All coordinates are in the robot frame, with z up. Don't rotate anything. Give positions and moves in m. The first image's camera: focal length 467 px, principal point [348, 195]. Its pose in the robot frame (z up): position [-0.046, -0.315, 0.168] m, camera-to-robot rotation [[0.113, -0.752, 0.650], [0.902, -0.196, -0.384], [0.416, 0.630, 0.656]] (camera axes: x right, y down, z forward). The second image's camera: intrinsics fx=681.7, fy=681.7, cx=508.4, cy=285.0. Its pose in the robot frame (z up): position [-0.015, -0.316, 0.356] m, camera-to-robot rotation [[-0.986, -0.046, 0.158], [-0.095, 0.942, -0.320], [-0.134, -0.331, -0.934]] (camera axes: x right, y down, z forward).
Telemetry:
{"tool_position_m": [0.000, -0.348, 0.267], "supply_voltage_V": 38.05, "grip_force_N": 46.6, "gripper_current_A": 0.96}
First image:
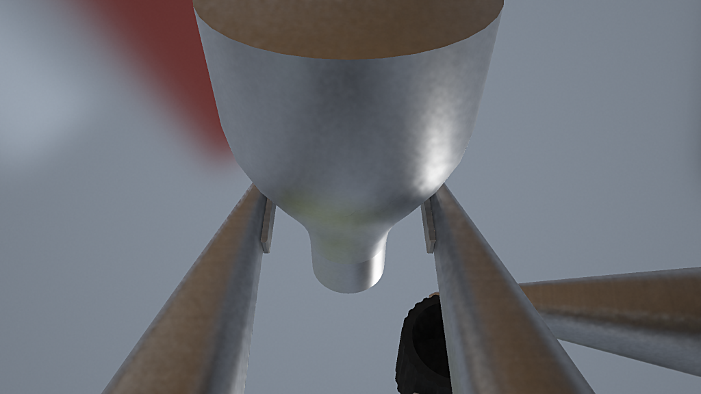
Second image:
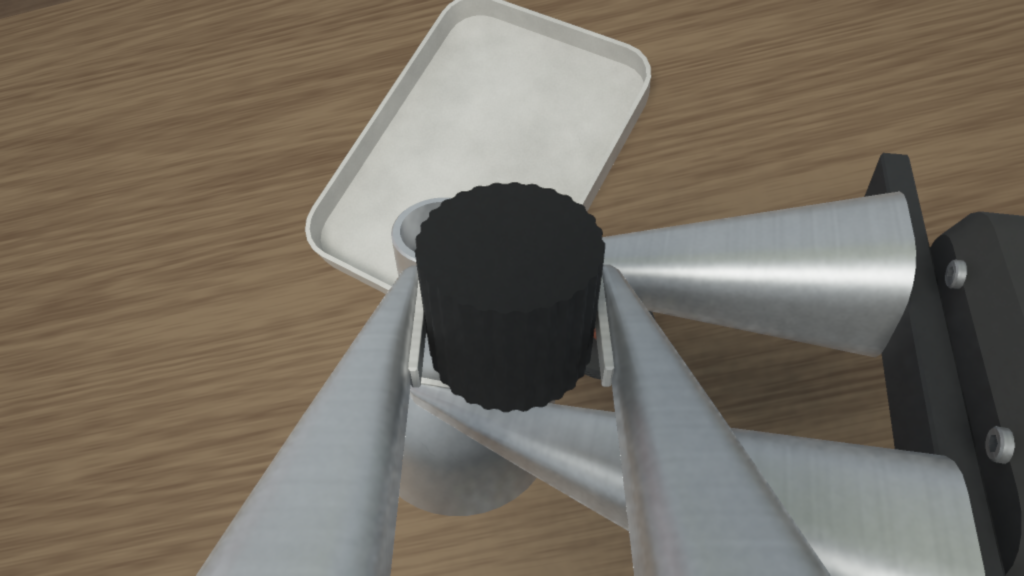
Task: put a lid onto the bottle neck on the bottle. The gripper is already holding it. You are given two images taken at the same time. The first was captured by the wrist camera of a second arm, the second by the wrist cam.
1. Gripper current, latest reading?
0.96 A
